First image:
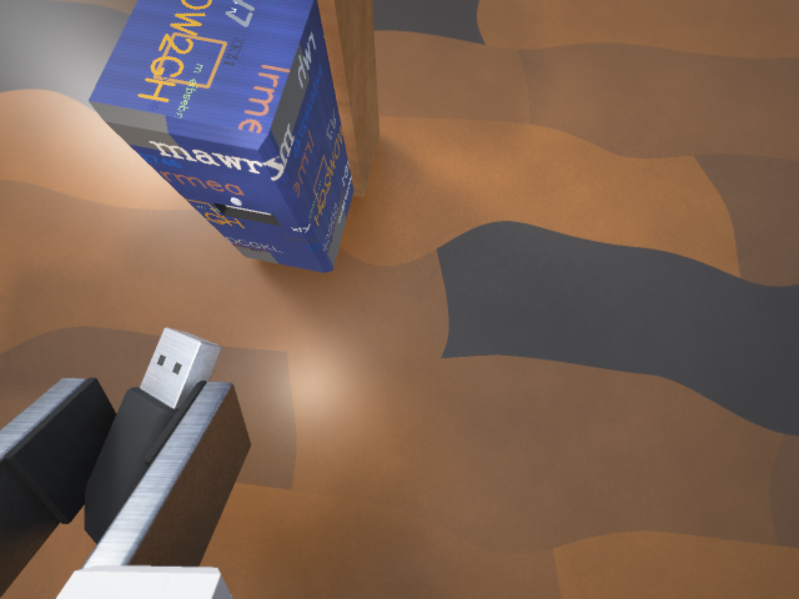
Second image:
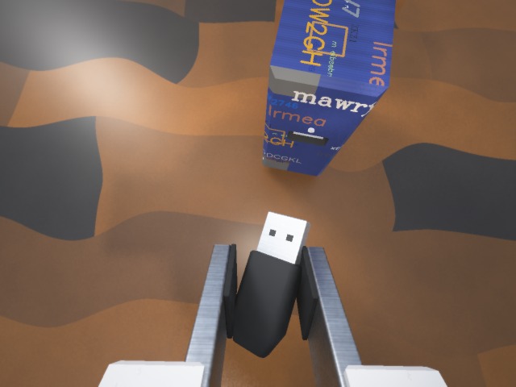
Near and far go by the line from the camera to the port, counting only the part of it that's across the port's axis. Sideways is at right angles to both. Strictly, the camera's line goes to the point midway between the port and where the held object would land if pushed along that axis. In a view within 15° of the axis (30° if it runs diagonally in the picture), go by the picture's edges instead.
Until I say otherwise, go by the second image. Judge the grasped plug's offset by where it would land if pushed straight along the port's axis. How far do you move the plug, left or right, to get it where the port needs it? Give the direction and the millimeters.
1.3 mm right

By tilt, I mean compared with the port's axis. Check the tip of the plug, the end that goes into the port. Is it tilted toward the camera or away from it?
Toward the camera

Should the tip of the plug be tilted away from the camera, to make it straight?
Yes

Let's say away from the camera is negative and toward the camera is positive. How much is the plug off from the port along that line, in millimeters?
+1.9 mm

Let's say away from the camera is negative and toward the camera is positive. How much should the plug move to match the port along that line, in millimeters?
-1.9 mm

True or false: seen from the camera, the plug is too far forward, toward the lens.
True

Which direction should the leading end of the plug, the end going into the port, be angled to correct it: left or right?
left

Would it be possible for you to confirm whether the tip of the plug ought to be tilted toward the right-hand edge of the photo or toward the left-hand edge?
It ought to be tilted toward the left-hand edge.

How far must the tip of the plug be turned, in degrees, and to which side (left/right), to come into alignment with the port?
7 degrees, left
